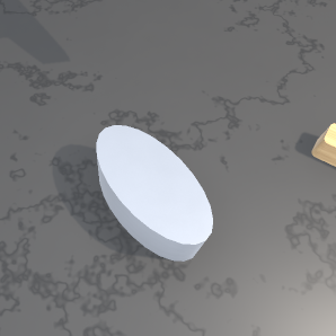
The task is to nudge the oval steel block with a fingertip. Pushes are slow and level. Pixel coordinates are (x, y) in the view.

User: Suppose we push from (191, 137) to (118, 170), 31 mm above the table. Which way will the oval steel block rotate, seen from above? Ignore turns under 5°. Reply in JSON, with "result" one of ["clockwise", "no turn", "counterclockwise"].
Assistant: {"result": "counterclockwise"}
